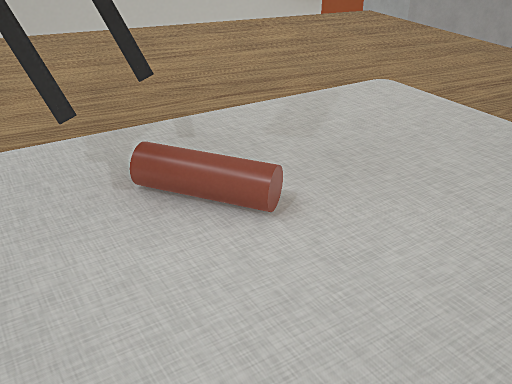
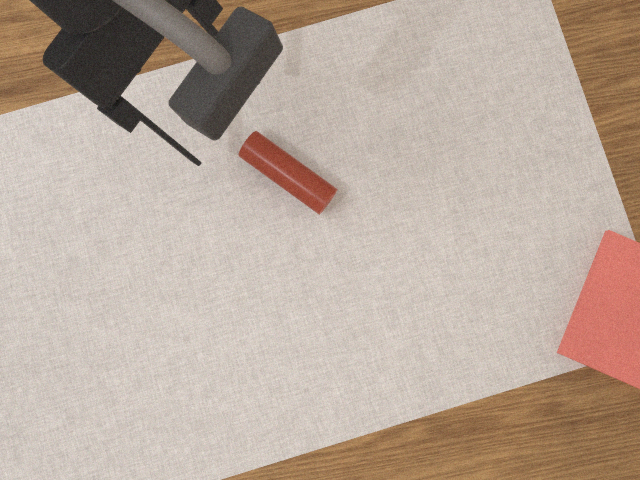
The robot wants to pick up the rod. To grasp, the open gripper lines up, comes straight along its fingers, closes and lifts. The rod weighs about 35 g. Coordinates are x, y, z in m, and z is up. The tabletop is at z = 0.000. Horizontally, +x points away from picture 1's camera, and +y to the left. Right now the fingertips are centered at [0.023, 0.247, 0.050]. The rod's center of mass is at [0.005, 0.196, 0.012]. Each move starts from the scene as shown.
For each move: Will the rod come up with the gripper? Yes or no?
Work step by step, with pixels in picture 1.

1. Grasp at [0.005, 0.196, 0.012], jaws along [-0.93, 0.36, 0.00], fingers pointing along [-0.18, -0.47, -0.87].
Open fingertips: [175, 206] and [232, 151]
Their height above the table: 0.012 m
Way in: clear.
The fingers overlap it by 0.018 m from their tips.
Width at the pads: 0.024 m
Once gripped, the pads press on it head-on.
Weight: about 35 g
Center of mass: [206, 175]
The pads can hold that.
Answer: Yes

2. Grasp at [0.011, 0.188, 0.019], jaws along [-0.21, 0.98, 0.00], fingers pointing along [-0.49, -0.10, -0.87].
Open fingertips: [156, 164] and [284, 155]
Their height above the table: 0.019 m
Way in: a finger hits the rod at [152, 150].
Answer: No

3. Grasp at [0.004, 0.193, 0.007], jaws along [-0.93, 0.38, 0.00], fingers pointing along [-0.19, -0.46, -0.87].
Open fingertips: [180, 216] and [238, 160]
Their height above the table: 0.007 m
Way in: clear.
The fingers overlap it by 0.024 m from their tips.
Width at the pads: 0.024 m
Once gripped, the pads press on it head-on.
Weight: about 35 g
Center of mass: [206, 175]
The pads can hold that.
Answer: Yes

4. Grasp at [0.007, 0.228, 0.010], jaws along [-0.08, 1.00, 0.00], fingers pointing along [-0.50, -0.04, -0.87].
Open fingertips: [83, 178] and [213, 176]
Their height above the table: 0.010 m
Way in: a finger hits the rod at [214, 155].
Answer: No

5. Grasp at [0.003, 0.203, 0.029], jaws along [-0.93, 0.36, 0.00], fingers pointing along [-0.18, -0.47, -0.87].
Open fingertips: [157, 177] and [220, 125]
Their height above the table: 0.029 m
Way in: clear.
Between the pads: nothing. They close 0.002 m short of it.
Answer: No

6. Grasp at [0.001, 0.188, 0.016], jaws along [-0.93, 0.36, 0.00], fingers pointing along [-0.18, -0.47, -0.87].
Open fingertips: [190, 204] and [246, 148]
Their height above the table: 0.016 m
Way in: clear.
The fingers overlap it by 0.014 m from their tips.
Width at the pads: 0.024 m
Once gripped, the pads press on it about 5° from head-on.
Weight: about 35 g
Center of mass: [206, 175]
The pads can hold that.
Answer: Yes
